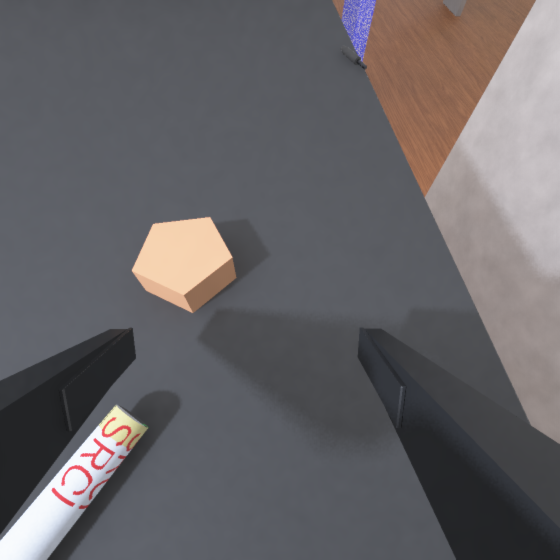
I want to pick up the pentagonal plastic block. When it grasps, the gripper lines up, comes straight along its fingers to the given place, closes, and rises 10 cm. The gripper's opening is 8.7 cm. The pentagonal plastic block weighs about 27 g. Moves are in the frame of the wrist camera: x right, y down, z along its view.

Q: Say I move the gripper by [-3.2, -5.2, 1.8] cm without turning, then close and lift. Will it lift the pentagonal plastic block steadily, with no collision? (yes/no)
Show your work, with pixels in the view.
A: Open fingertips: [81, 218] and [277, 219]
Their height above the table: 4.1 cm
Way in: clear.
Between the pads: nothing. They close 2.4 cm short of it.
Answer: no
